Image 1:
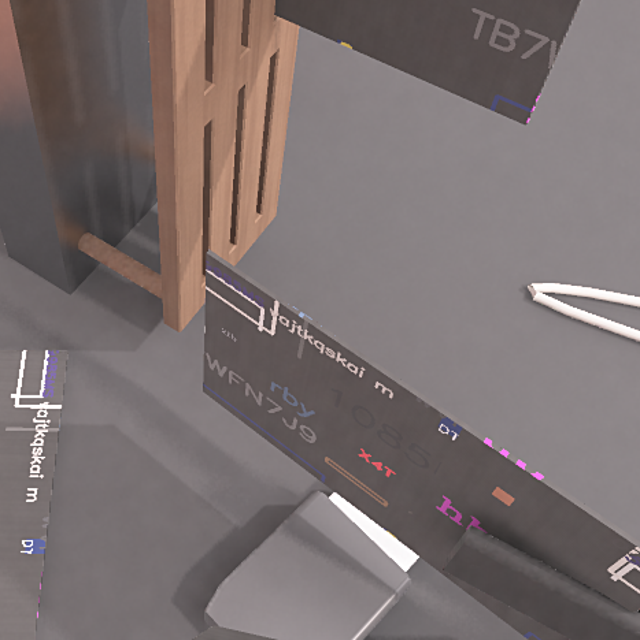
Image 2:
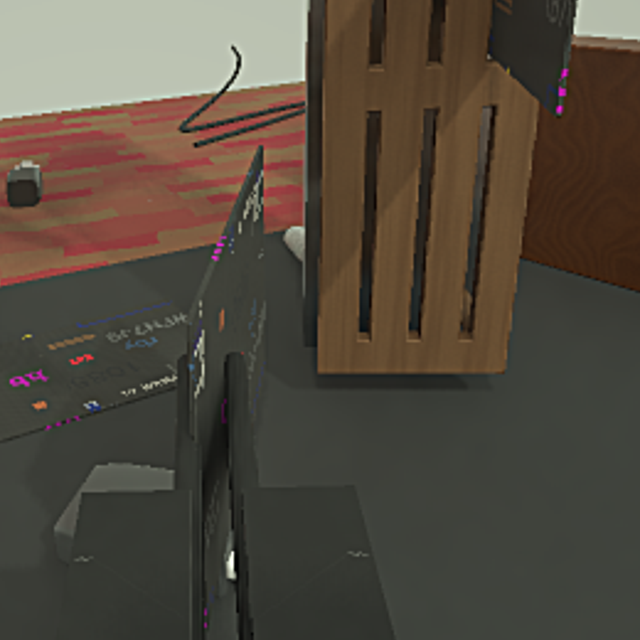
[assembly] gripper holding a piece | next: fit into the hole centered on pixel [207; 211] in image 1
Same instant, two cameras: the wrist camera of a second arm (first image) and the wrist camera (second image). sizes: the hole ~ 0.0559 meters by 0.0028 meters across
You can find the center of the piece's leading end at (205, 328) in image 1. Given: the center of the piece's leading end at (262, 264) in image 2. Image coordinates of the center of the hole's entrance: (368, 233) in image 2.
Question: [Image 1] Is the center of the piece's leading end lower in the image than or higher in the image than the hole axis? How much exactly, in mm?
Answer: lower, 21.5 mm
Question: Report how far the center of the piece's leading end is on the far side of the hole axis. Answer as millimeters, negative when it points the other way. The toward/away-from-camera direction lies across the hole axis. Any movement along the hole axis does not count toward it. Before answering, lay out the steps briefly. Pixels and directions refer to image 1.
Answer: Image 1: tip at (205, 328), hole at (207, 211)
Image 2: tip at (262, 264), hole at (368, 233)
Let g be the gap along the axis, d the offset away from image 1's camera, and s the offset downward in image 1
s ≈ 21.5 mm
In image 1 it looks 10.9 mm out along the axis: 0.94 g + 0.34 d - 0.02 s = 10.9
In image 2 it looks 1.0 mm out along the axis: 0.36 g + 0.9 d + 0.25 s = 1.0
Solving: g = 16.1 mm, d = -11.3 mm
Answer: -11.3
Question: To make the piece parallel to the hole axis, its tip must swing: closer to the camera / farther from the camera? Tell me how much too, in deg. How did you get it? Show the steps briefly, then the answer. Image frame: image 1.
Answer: If it were straight, the piece would be seen about 74° from end-on
It's seen about 72° from end-on
Its rear end leans 74 - 72 = 2° closer to the camera, so its tip points farther from the camera
Answer: closer, 2 degrees
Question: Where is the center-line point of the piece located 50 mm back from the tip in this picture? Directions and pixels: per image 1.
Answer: (421, 485)
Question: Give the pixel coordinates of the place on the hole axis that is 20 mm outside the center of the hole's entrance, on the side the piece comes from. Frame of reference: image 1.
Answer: (285, 254)
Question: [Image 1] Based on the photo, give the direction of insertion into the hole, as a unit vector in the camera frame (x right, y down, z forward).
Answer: [-0.82, -0.46, 0.35]
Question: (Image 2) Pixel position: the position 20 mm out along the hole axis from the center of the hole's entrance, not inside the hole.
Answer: (376, 266)
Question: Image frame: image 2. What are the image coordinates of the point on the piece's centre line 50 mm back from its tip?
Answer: (231, 372)
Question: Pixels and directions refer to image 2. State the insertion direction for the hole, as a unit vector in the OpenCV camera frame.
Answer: [0.15, -0.48, 0.87]
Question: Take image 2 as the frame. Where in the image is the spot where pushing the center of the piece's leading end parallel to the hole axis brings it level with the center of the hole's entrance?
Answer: (263, 239)
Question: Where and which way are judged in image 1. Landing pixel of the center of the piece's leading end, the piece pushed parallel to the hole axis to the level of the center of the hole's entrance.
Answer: (141, 290)
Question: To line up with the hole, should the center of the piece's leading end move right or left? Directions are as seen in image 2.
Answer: right
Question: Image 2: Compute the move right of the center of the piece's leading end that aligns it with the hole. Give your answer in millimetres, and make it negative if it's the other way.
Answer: 24.2
